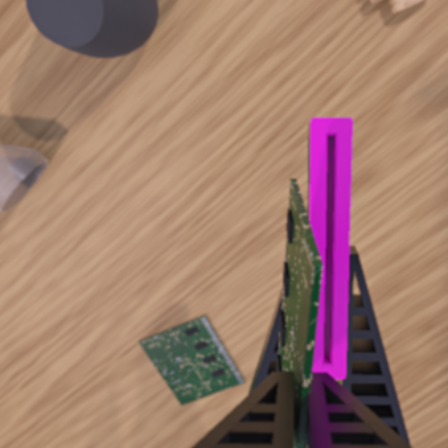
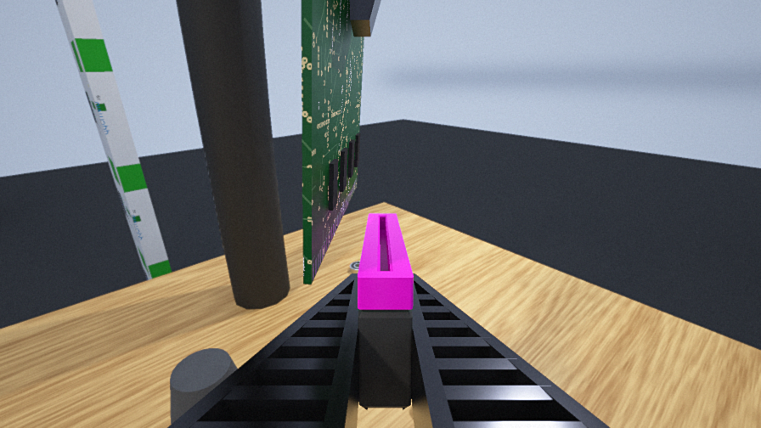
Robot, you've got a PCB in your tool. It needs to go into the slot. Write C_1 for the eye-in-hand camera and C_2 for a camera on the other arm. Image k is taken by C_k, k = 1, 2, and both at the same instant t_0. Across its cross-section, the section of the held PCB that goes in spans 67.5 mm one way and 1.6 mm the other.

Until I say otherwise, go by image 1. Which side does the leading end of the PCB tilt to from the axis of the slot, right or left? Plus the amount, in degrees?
4° left
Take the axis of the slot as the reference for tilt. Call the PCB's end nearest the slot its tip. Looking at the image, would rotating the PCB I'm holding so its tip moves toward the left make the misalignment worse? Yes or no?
Yes
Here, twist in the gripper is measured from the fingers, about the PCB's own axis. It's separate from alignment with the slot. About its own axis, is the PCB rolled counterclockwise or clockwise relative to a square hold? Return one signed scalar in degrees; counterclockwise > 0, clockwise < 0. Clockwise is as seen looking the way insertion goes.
-4
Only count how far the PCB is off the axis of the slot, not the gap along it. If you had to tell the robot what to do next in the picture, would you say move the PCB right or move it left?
I'd say move it right.
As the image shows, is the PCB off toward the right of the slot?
No
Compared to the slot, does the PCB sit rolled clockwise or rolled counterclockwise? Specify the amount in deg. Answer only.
3° clockwise
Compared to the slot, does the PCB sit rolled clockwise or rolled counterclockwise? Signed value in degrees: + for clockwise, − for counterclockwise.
3
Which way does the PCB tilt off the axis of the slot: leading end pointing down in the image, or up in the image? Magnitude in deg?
11° up
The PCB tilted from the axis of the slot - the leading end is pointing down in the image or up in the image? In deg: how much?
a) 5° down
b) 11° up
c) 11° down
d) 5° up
b
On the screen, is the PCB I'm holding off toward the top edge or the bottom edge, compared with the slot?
bottom
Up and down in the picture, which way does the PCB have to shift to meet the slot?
Up
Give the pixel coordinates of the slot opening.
x=329, y=255
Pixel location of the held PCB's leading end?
x=285, y=294
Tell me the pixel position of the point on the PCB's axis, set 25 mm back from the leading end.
x=290, y=339
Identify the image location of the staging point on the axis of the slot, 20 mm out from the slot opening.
x=334, y=269
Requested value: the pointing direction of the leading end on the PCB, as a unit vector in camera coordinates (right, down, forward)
[-0.07, -0.41, 0.91]
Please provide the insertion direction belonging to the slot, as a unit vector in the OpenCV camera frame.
[0.01, -0.23, 0.97]
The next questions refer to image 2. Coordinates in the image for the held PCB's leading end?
x=338, y=220
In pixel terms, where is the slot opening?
x=383, y=234
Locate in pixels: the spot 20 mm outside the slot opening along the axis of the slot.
x=383, y=170
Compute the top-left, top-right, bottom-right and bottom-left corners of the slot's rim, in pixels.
x=379, y=215, x=385, y=215, x=390, y=269, x=379, y=269
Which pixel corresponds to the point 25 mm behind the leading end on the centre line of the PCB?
x=341, y=129
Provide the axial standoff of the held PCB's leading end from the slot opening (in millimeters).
6.5
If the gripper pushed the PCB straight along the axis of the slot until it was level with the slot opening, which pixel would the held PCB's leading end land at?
x=338, y=242
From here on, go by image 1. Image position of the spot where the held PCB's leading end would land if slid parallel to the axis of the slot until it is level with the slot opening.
x=285, y=289
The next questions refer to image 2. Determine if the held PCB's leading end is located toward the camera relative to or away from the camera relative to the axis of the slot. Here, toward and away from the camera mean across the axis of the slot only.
toward
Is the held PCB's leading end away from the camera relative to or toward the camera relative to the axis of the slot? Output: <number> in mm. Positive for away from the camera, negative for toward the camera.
-9.5
